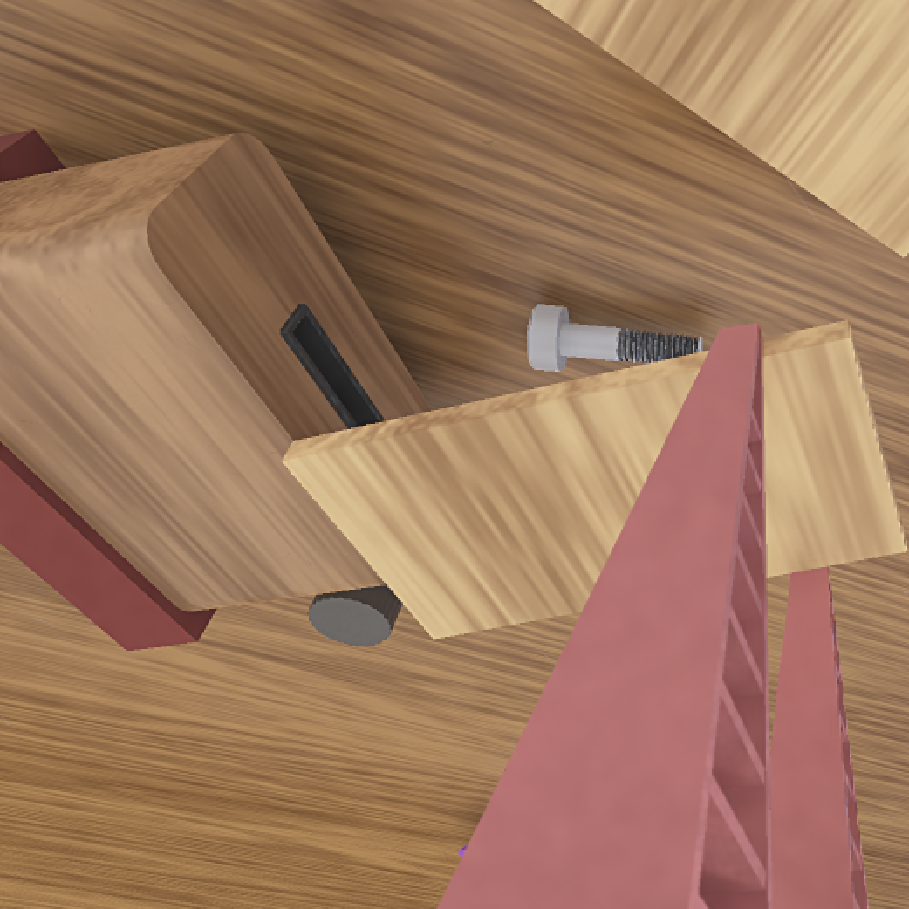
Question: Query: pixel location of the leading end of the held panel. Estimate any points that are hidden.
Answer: [368, 548]
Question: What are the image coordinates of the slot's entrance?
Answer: [366, 417]
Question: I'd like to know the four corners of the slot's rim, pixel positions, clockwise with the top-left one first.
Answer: [307, 314], [426, 488], [417, 508], [294, 333]
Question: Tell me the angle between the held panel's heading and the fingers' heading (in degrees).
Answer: 92 degrees
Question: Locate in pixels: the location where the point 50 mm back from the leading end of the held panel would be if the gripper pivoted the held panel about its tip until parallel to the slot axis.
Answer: [641, 509]
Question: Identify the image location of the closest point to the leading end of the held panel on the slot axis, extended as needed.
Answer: [444, 405]
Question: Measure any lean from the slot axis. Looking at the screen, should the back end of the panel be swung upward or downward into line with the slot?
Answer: downward
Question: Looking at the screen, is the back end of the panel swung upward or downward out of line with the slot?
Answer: upward
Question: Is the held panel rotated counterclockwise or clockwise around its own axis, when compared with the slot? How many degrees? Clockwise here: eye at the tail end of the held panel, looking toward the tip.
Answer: 0 degrees
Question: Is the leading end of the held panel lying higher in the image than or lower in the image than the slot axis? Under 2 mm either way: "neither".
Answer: Lower
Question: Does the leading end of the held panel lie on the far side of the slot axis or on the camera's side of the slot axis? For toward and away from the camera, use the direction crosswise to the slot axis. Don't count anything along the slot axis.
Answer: Camera's side
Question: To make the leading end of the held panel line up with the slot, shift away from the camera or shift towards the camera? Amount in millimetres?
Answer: Away, 33.7 mm
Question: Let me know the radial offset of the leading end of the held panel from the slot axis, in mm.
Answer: 41.8 mm
